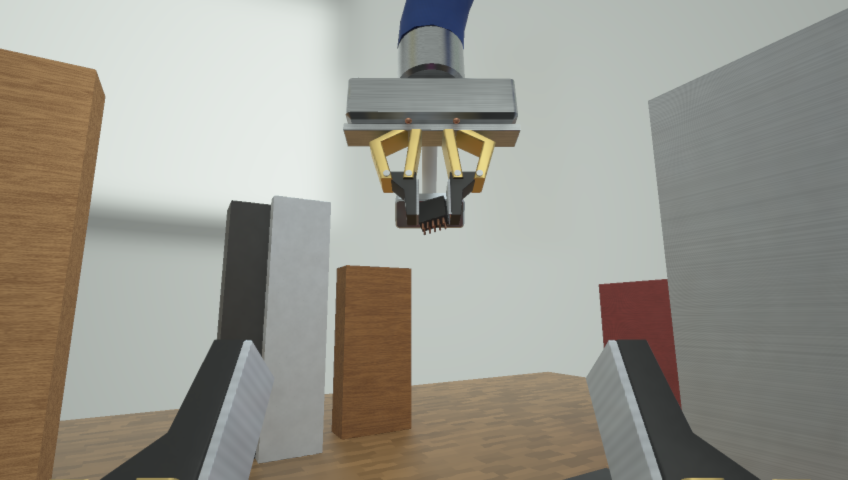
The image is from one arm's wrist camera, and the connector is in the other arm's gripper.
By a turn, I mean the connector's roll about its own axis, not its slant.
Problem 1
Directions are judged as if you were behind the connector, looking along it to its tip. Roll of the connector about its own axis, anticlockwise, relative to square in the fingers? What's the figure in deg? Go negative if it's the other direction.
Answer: -19

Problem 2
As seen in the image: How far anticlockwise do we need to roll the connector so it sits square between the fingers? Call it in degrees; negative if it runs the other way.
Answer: -19

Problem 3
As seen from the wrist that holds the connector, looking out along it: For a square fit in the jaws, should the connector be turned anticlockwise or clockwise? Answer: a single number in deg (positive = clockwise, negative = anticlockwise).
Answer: -19
